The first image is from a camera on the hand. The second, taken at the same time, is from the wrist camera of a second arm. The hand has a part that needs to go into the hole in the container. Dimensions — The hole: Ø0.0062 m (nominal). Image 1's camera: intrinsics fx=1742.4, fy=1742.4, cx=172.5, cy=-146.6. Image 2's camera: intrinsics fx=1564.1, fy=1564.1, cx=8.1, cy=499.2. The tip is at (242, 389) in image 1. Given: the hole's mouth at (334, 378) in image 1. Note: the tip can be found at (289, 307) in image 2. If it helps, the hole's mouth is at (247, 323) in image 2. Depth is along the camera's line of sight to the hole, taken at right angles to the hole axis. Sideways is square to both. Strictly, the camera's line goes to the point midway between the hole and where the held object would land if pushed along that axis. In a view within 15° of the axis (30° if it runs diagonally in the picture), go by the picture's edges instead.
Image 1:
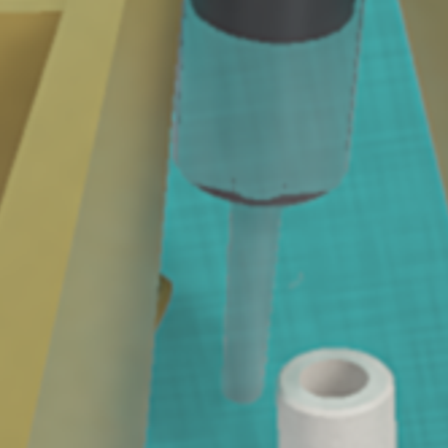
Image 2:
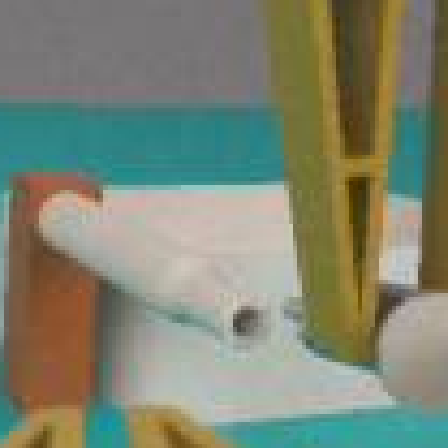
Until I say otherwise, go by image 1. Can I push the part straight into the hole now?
Not yet. Tilt the part's tail end 6.5° left and 9.1° farther from the camera, pivoting on its tip. Move the part 8 mm right and 2 mm farther from the camera. Then push it straight in.
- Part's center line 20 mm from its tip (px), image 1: (256, 202)
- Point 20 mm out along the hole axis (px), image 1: (324, 173)
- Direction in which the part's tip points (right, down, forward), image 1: [-0.04, 0.91, 0.42]
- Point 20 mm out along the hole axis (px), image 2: (292, 348)
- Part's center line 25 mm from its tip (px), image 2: (335, 317)
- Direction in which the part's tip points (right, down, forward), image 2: [-0.14, -0.19, 0.97]
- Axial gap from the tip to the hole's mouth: 1 mm
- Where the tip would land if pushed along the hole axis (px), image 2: (287, 306)
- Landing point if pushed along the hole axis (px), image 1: (242, 398)
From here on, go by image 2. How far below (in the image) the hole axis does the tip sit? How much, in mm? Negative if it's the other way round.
-6
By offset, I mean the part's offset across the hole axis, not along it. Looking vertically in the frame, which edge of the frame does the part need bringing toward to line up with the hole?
The bottom edge
